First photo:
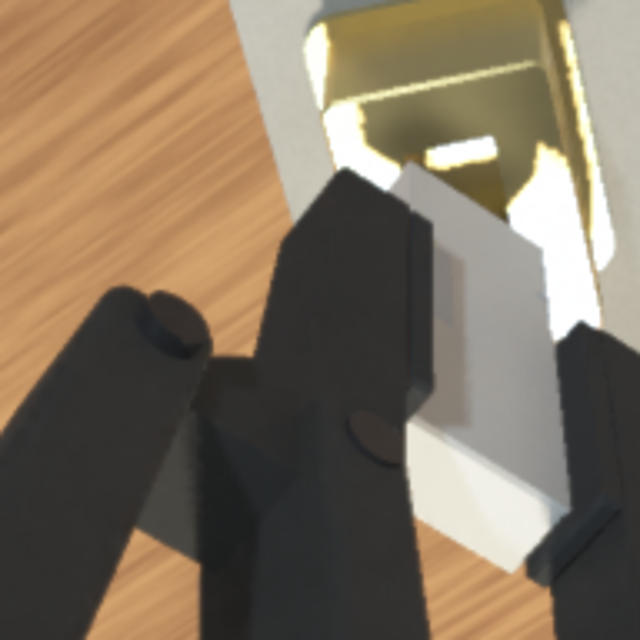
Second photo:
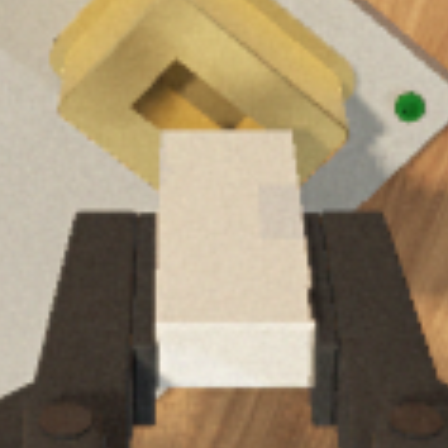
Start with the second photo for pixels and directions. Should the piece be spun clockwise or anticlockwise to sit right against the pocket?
clockwise
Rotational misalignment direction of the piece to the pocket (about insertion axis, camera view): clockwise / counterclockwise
counterclockwise
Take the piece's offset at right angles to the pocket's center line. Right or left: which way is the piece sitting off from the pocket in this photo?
right
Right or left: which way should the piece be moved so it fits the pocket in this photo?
left
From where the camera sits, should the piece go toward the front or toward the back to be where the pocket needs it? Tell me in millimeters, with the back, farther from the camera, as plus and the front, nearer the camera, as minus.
-1.4 mm
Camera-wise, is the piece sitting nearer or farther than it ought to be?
farther
